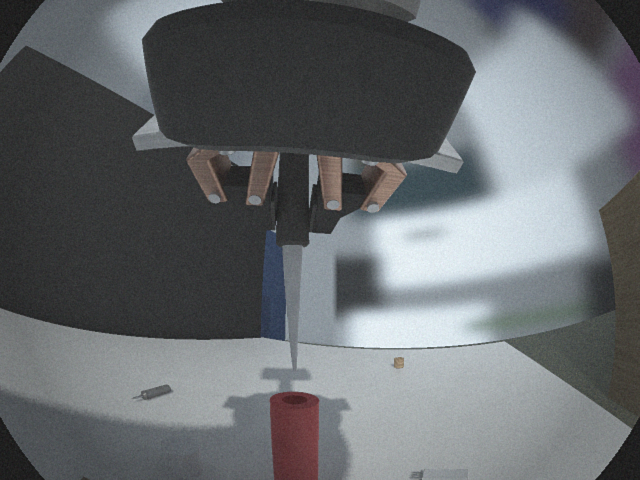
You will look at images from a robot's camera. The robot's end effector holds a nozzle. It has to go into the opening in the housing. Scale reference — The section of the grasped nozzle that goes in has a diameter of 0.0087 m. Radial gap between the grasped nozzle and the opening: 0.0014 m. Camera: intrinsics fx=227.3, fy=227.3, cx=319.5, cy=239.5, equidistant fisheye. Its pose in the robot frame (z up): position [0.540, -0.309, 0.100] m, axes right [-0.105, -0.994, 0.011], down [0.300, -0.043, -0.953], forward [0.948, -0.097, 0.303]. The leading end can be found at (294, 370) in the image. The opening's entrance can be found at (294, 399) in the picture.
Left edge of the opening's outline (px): (281, 399)
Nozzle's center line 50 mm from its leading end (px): (292, 256)
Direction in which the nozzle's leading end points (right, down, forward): [0.01, 0.99, -0.17]
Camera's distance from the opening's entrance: 11.1 cm
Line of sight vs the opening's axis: 67°
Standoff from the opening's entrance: 15.5 mm
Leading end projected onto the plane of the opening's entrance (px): (294, 401)
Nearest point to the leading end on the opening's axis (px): (294, 368)
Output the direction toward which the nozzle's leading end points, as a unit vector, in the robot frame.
[0.13, -0.04, -0.99]
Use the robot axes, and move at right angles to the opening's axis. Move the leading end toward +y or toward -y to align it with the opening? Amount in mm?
+y, 0.1 mm
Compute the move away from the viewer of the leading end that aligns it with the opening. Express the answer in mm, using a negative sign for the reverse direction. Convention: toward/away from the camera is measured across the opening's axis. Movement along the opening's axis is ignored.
+2.5
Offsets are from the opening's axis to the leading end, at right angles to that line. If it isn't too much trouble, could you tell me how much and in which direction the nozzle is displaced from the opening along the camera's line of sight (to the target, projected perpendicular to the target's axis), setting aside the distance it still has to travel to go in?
2.5 mm toward the camera
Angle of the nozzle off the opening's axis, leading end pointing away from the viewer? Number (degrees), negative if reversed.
+8
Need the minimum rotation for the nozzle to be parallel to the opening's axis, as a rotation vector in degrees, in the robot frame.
[2, 8, 0]
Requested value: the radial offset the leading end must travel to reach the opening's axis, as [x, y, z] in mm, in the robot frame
[2.5, 0.1, 0.0]
